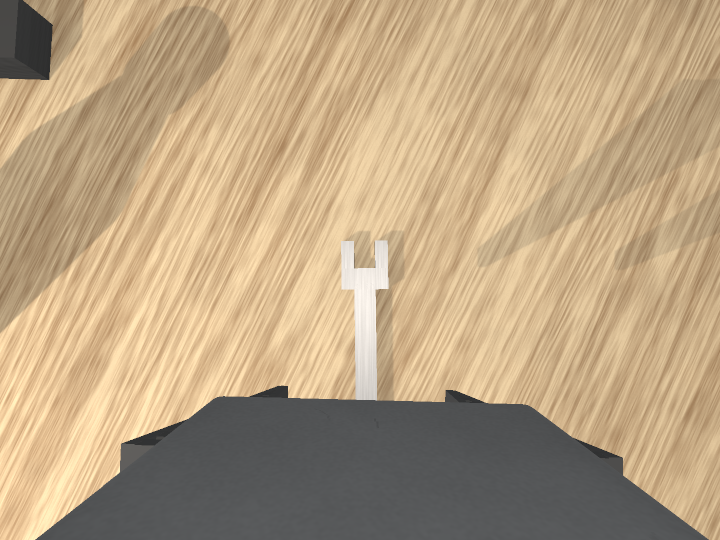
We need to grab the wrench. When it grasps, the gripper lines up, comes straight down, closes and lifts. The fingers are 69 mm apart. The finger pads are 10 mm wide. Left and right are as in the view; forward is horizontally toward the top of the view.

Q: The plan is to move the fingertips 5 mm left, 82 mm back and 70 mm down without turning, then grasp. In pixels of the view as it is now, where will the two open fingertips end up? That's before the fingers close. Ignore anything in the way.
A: (303, 491) and (412, 494)

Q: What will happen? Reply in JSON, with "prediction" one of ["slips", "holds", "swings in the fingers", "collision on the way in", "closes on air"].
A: {"prediction": "holds"}

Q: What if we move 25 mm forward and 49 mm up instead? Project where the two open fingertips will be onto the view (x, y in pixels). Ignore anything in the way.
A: (253, 367) and (483, 373)

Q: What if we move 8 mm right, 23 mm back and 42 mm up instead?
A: (283, 512) and (500, 519)

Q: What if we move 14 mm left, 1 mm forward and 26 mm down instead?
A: (270, 378) and (405, 382)
